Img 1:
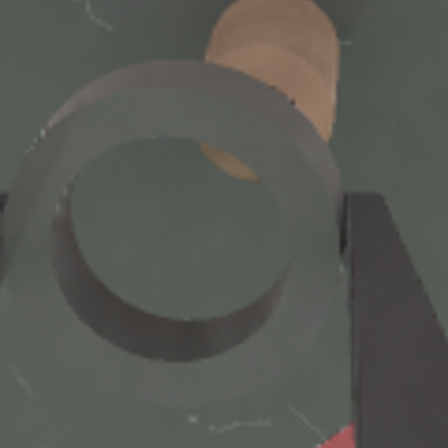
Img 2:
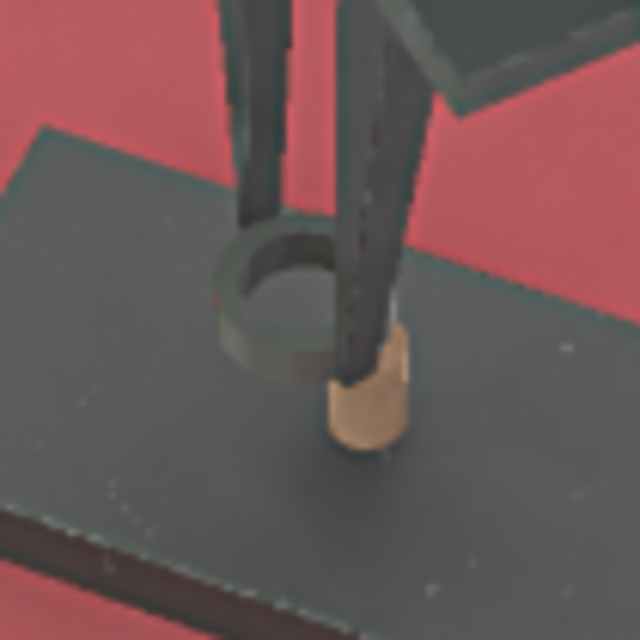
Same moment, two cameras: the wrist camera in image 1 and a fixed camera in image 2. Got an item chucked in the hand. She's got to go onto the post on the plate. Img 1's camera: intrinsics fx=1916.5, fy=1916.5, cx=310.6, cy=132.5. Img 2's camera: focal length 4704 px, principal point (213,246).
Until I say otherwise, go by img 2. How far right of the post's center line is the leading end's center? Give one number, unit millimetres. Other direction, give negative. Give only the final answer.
-8

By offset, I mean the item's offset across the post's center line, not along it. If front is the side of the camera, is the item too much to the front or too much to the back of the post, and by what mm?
Too much to the back, 1 mm.
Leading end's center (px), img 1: (184,214)
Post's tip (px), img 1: (260,124)
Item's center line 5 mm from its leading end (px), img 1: (173,242)
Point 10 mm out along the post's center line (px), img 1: (249,177)
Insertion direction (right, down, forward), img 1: [0.04, -0.32, 0.95]
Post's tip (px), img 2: (368,332)
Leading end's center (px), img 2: (305,316)
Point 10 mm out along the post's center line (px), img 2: (370,279)
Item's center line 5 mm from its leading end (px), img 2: (304,288)
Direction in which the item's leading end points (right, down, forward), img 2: [0.03, 0.65, 0.76]
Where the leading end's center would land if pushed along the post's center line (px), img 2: (304,321)
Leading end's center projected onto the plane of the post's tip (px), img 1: (186,208)
